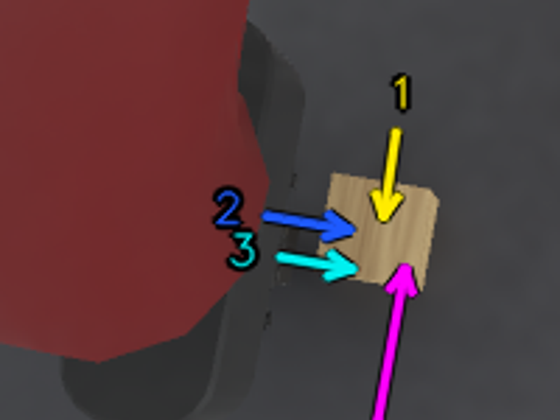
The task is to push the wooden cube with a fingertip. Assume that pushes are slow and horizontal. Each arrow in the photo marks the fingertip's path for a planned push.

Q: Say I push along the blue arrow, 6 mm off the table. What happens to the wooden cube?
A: It slides along with almost no turn.
